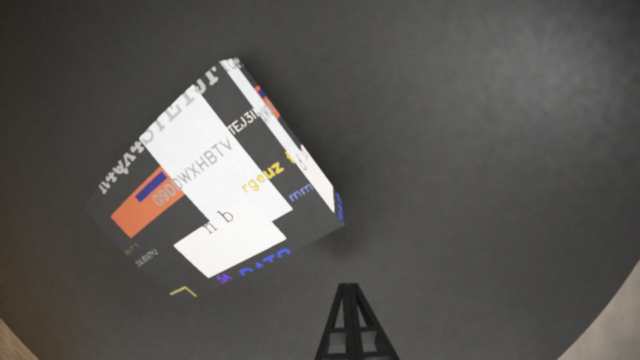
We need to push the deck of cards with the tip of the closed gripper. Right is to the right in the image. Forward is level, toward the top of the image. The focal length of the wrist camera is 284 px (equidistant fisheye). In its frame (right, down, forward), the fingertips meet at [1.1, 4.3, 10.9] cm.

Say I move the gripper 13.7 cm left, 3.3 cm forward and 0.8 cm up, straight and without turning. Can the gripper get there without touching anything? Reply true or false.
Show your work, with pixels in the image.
Path of the gripper's tip: [347, 286] to [48, 218]
Height above the table: 1.0 cm to 1.8 cm
After 3.9 cm, a finger hits the deck of cards at [236, 277].
Answer: false
